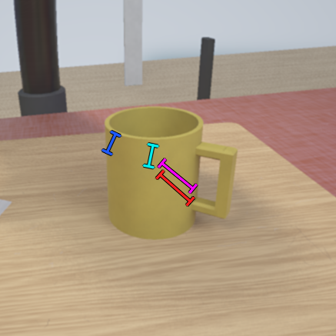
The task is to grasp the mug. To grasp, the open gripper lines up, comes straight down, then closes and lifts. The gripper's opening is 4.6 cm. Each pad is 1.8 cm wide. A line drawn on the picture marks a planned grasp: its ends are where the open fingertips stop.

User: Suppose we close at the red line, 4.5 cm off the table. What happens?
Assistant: It's held firmly, and lifts cleanly.
